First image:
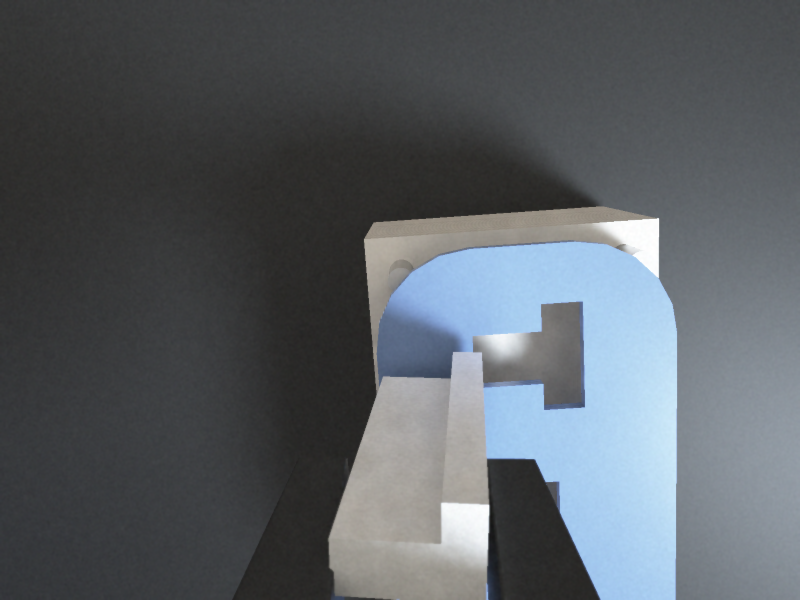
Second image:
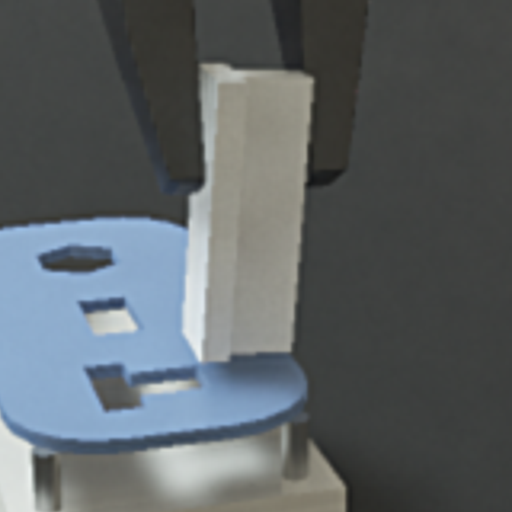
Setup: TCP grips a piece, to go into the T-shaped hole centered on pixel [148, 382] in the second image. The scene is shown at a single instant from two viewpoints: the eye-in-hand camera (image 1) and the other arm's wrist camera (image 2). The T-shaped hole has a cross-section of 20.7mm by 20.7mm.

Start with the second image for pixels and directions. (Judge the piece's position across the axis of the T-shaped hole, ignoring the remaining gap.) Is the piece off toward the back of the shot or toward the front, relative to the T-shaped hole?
Toward the back
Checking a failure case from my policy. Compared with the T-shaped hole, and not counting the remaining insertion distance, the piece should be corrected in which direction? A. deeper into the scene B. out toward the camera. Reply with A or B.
B
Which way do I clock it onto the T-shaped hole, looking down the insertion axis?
Counterclockwise
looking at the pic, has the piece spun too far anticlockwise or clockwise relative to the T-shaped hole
clockwise
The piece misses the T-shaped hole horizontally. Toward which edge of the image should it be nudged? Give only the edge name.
left
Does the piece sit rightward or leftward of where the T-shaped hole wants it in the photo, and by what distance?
Rightward, 17 mm
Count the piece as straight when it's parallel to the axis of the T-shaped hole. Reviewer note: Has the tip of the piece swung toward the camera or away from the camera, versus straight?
The tip has swung 5° toward the camera.
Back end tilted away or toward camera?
away
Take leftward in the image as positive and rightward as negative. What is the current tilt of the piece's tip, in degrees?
4°
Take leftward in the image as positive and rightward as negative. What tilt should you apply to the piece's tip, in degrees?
-4°
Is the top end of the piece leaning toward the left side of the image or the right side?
Right side
